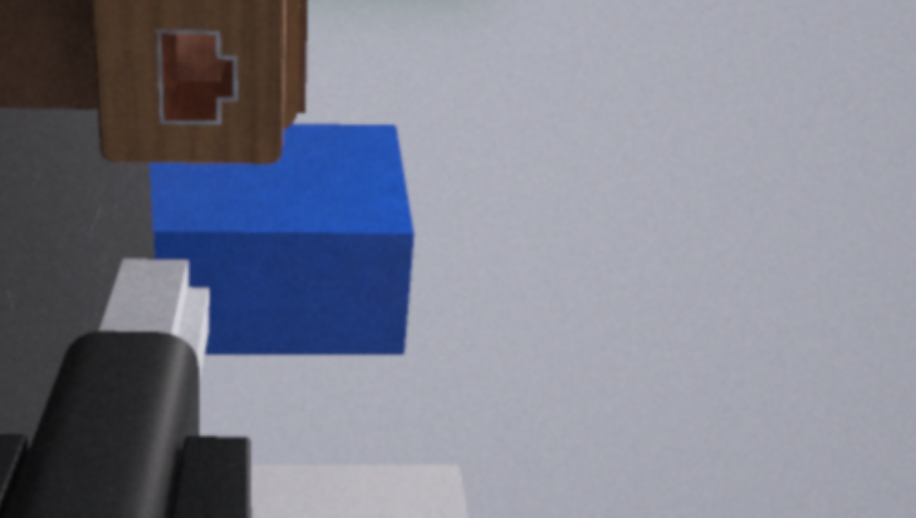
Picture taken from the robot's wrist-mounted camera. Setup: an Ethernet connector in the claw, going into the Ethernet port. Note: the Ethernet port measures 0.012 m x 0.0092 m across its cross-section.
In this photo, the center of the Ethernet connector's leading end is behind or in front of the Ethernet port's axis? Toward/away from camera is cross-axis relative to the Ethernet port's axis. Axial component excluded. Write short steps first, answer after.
Tip at (156, 306), Ethernet port at (189, 77)
Gap along the axis ≈ 30.4 mm
Pushed straight in, it lands at (188, 180)
Its miss has a component of 100.0 px away from the viewer
Scale that way ≈ 6.93 px/mm
Offset = 100.0 / 6.93 = 14.4 mm
=> Behind
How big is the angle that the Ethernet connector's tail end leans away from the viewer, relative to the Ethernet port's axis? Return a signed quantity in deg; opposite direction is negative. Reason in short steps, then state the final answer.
If it were straight, the Ethernet connector would be seen about 34° from end-on
It's seen about 34° from end-on
Its tail end leans 34 - 34 = 0°
=> 0
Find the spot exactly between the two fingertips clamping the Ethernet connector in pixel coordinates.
(108, 503)
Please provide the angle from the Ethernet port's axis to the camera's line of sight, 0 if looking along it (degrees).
21°
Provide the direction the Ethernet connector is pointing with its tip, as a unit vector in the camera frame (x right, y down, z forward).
[-0.05, -0.35, 0.94]
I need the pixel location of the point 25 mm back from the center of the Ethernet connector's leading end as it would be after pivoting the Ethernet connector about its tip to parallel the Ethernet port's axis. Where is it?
(114, 473)
